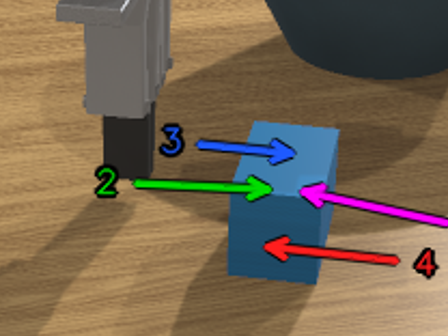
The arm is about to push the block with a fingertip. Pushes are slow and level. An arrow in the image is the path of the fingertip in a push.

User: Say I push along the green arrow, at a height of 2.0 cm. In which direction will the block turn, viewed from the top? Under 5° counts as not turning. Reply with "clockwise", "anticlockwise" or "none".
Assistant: none
